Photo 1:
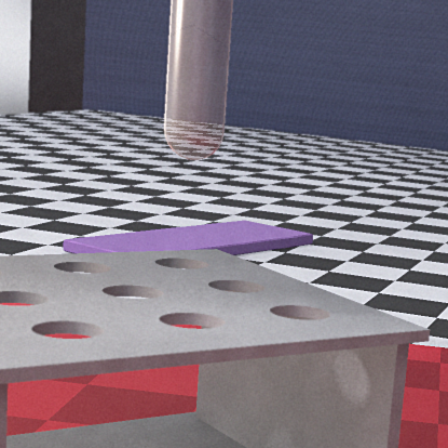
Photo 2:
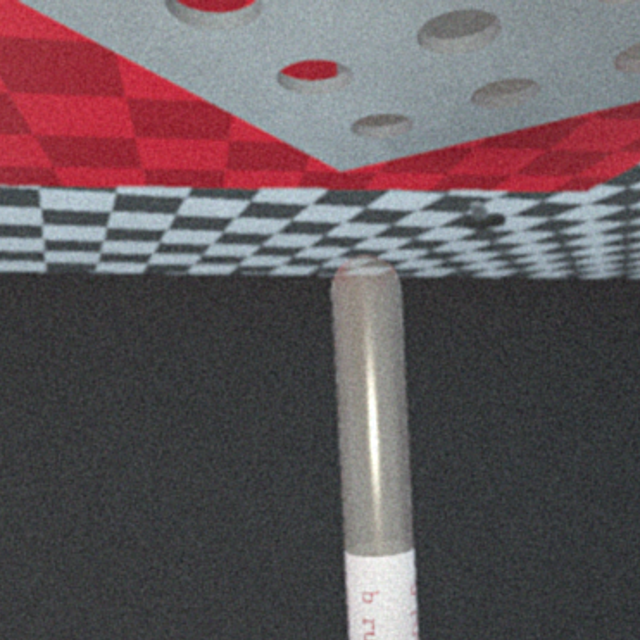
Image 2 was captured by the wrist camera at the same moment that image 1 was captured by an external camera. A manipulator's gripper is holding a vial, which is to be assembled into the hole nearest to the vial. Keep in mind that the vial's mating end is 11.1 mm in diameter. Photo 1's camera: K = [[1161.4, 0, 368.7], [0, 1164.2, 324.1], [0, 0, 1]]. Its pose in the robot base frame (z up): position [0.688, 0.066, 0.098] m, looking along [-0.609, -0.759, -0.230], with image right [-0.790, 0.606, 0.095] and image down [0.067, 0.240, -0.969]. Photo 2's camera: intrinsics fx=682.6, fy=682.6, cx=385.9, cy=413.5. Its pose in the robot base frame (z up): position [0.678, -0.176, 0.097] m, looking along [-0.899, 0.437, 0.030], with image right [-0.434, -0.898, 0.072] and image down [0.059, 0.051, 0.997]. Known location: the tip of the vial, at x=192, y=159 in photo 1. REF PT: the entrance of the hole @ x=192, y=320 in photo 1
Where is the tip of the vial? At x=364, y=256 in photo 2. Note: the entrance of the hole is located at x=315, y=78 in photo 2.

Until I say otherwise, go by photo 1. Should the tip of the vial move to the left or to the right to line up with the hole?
right

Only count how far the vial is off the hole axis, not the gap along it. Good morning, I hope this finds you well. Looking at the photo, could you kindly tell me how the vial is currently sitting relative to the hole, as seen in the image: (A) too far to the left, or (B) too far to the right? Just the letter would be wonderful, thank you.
A

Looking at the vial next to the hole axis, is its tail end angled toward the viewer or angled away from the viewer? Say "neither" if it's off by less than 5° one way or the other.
neither

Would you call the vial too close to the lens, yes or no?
No

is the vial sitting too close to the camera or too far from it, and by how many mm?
too far from the camera, 5.8 mm
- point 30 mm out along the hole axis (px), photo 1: x=202, y=160
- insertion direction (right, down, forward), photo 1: [-0.10, 0.97, 0.23]
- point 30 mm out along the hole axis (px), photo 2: x=328, y=263
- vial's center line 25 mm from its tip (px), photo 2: x=372, y=411
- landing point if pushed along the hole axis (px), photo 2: x=351, y=71
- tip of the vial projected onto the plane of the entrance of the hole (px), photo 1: x=183, y=312

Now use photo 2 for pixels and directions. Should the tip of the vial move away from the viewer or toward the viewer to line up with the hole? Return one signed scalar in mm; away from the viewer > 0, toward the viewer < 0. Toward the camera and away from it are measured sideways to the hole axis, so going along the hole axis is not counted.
1.6
